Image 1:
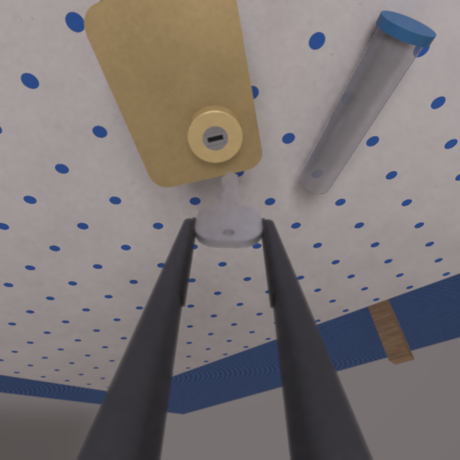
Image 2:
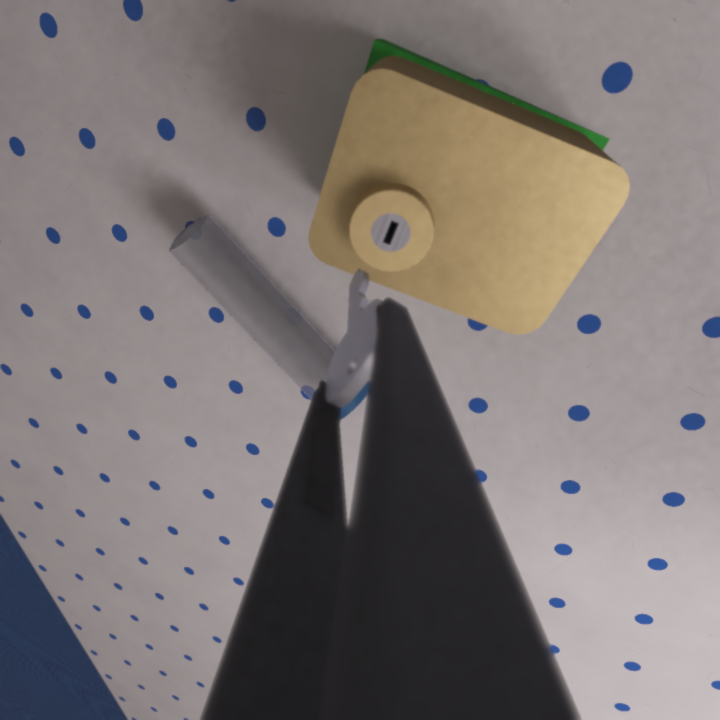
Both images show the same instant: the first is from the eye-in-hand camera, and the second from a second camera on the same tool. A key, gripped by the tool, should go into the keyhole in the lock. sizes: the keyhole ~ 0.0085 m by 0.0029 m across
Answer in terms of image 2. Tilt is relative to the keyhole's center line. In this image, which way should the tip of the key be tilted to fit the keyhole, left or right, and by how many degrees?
Right, 7 degrees

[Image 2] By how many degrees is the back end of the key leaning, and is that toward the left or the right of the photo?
7°, toward the right.

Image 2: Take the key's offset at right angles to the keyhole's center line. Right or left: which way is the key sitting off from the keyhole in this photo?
left

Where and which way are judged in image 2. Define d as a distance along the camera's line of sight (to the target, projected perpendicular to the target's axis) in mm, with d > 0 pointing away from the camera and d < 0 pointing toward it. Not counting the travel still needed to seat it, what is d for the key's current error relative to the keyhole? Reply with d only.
4

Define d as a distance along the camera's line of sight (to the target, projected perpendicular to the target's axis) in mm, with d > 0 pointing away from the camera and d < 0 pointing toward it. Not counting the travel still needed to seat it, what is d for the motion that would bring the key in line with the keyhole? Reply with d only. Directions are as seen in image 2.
-4

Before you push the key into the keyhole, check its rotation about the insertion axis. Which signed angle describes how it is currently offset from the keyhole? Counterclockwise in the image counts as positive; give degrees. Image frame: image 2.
-13°

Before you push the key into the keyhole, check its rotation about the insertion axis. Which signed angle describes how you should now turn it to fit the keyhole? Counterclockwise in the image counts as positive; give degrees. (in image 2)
+13°
